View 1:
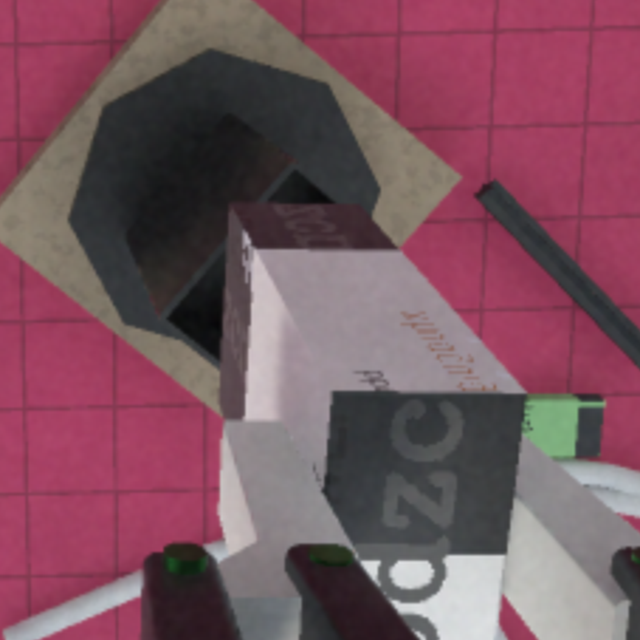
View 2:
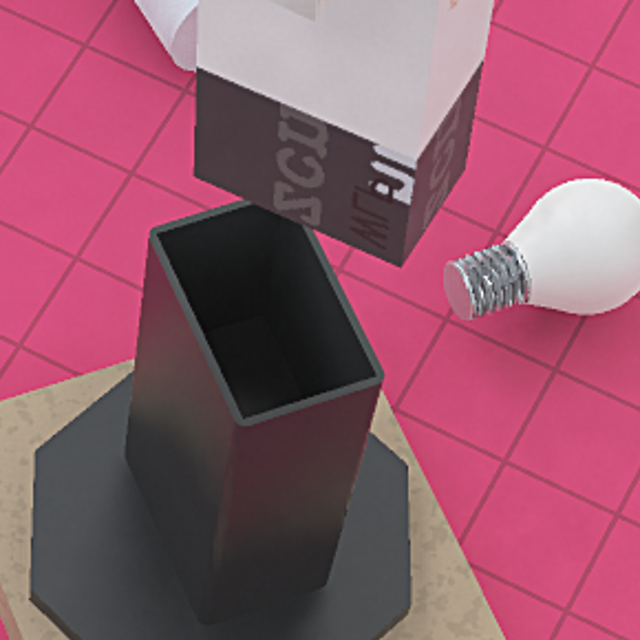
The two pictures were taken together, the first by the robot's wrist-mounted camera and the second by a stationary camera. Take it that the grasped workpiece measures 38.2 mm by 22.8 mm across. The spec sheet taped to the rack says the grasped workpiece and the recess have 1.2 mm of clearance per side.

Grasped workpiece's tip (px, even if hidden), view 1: [286, 305]
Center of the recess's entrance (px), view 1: [275, 281]
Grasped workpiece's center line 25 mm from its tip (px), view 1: [315, 356]
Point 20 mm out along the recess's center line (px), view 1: [296, 307]
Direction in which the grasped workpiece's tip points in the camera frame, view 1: [0.03, -0.29, 0.96]
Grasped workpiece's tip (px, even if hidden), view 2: [328, 175]
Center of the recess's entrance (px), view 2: [265, 303]
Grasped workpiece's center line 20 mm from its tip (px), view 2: [336, 96]
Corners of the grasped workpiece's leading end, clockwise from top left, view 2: [260, 87], [461, 172], [399, 266], [197, 177]
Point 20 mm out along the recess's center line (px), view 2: [277, 240]
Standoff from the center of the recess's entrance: 36.3 mm
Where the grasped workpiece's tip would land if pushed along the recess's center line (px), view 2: [303, 293]
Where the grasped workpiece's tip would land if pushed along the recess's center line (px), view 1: [250, 259]
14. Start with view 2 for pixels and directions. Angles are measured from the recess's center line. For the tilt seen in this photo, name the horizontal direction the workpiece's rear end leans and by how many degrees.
Left, 4°
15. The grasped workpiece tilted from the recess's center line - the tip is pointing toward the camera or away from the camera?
Toward
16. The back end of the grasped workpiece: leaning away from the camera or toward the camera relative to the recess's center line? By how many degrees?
Away, 2°
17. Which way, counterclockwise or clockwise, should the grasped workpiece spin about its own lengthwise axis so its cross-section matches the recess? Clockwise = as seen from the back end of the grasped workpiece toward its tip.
Clockwise
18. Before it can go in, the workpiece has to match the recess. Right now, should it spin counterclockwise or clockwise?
clockwise
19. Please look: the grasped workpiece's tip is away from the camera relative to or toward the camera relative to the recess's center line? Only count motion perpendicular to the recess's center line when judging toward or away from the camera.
Away
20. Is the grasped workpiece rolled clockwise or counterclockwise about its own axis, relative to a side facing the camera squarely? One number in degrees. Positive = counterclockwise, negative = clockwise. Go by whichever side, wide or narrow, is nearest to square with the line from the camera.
-24
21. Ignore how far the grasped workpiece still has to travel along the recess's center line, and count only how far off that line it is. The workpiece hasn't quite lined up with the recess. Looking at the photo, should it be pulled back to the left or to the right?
It should be pulled back to the left.
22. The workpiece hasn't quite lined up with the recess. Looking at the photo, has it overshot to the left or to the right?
It has overshot to the right.
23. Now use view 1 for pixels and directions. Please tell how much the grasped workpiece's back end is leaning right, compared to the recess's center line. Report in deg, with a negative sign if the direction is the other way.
-1
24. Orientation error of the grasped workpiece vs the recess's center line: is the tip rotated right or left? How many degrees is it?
Right, 1°
